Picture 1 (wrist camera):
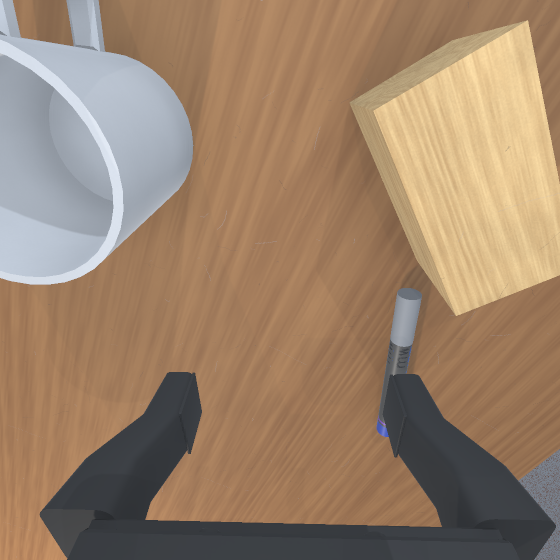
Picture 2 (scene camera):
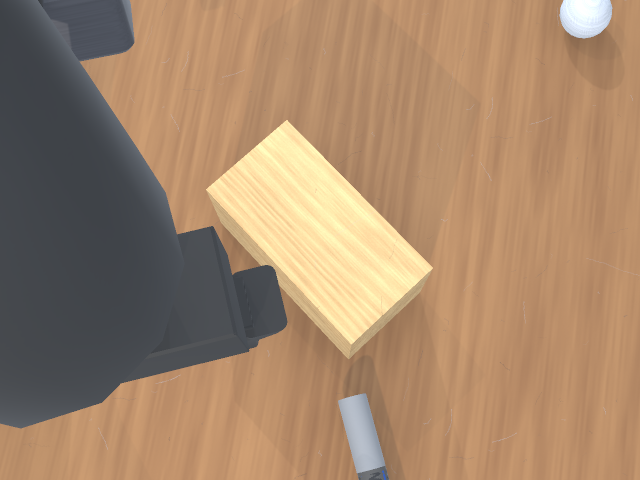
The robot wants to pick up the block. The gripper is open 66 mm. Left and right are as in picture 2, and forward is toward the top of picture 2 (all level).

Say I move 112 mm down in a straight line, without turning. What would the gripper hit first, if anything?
Nothing
